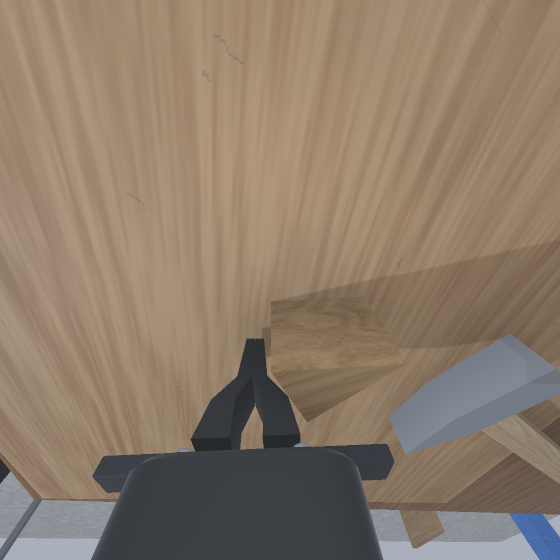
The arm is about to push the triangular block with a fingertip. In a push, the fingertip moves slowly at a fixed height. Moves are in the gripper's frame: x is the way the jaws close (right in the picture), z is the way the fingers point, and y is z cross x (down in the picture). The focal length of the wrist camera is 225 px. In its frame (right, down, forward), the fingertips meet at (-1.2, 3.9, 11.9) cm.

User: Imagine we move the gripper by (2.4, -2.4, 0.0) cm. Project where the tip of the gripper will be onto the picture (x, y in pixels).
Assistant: (304, 317)

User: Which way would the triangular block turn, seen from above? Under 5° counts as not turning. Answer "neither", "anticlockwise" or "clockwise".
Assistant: clockwise
